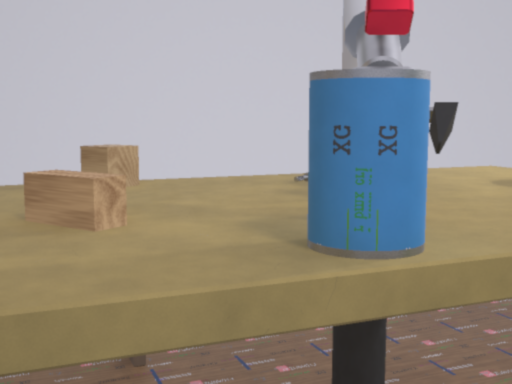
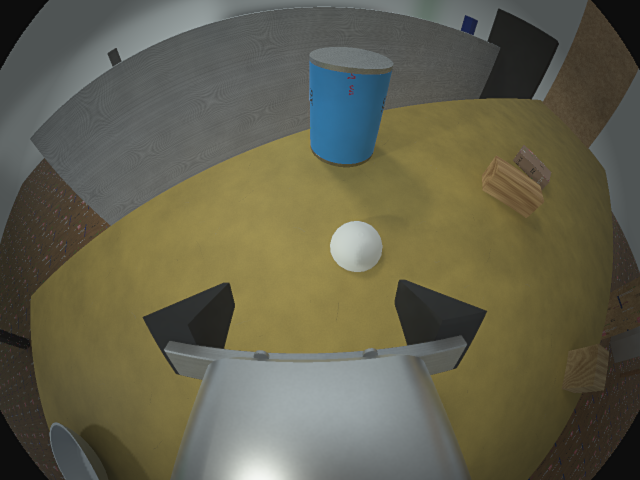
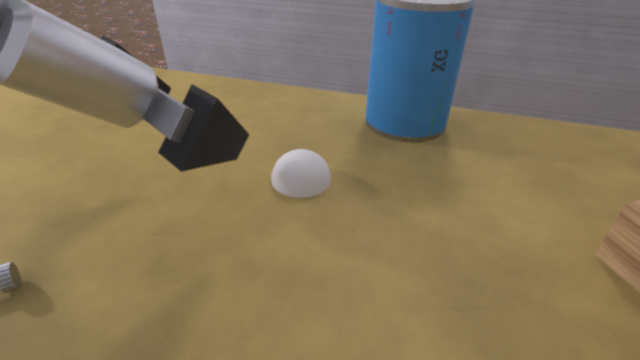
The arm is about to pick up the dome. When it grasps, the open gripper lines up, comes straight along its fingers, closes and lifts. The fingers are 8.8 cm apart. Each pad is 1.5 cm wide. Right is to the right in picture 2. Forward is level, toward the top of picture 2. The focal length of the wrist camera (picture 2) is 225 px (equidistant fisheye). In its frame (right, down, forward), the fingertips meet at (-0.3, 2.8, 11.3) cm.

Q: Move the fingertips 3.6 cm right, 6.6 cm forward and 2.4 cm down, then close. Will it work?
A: No.

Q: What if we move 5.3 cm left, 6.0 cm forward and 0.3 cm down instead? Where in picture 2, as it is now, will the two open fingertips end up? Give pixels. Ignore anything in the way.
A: (183, 207) and (302, 202)

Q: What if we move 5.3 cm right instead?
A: (332, 297) and (472, 285)

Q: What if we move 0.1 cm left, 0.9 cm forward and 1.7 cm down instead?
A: (241, 287) and (384, 285)

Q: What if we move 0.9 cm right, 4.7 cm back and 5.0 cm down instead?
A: (263, 374) and (388, 369)
